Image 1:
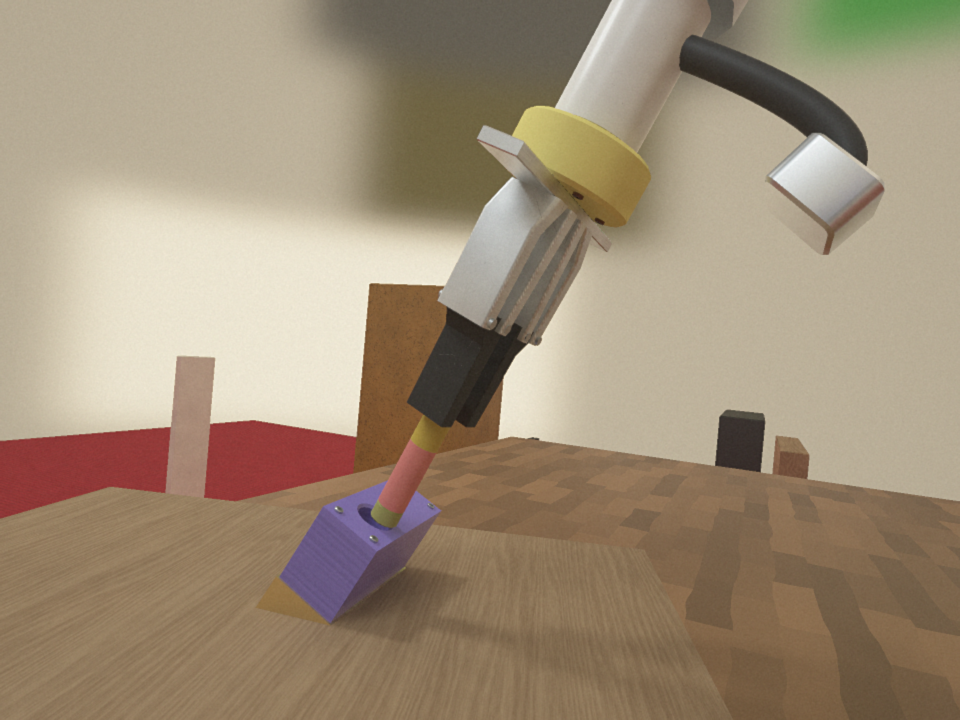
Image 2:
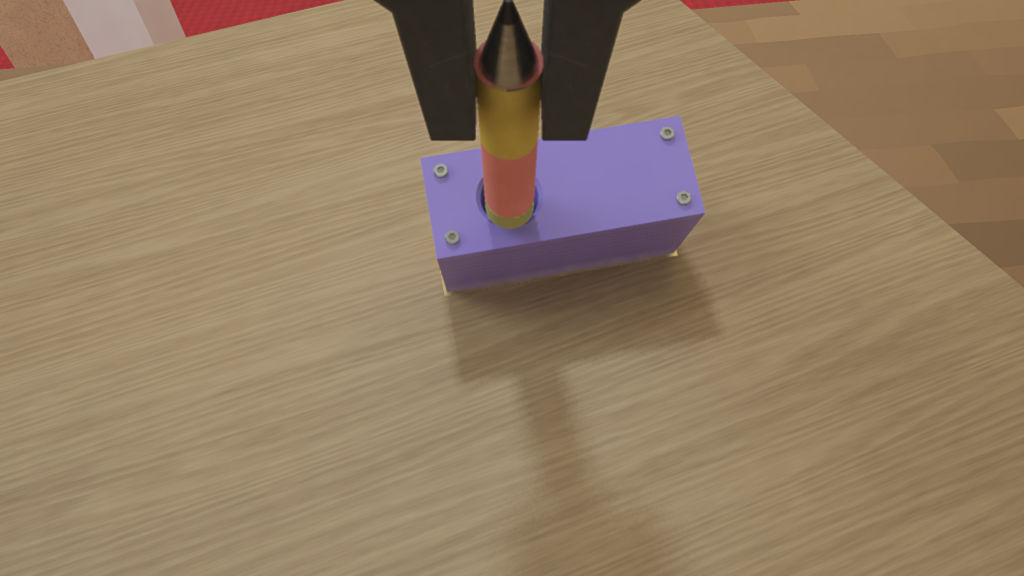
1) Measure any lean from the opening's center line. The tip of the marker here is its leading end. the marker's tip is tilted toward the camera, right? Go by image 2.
yes
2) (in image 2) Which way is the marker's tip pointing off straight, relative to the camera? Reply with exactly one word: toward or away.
toward
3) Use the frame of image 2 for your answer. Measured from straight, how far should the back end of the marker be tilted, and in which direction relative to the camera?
4°, toward the camera
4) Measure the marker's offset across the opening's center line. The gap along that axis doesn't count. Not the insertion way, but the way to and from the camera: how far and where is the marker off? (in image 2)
4.4 mm too close to the camera
